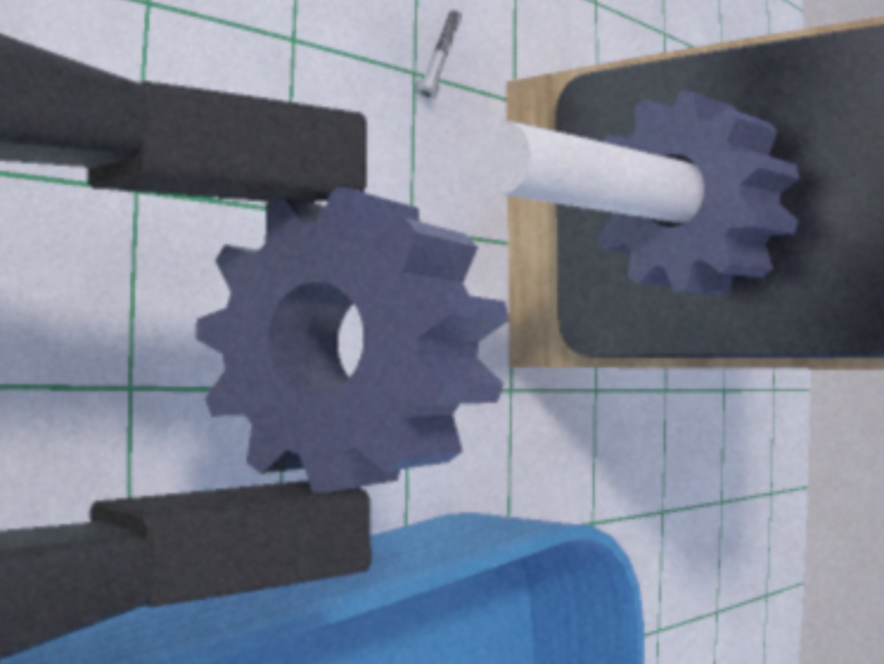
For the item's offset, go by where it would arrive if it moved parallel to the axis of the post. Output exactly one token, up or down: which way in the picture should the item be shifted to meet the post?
up
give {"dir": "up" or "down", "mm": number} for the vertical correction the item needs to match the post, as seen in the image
{"dir": "up", "mm": 26.1}
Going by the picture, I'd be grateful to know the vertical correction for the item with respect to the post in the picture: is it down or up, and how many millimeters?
Up, 26.1 mm
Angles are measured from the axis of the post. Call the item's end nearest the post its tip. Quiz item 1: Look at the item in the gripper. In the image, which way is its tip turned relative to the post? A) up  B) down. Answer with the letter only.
B
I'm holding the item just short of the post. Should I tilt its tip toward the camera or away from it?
Toward the camera.
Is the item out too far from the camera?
No
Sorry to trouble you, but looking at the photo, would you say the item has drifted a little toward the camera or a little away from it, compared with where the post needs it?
toward
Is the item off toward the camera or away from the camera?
toward the camera
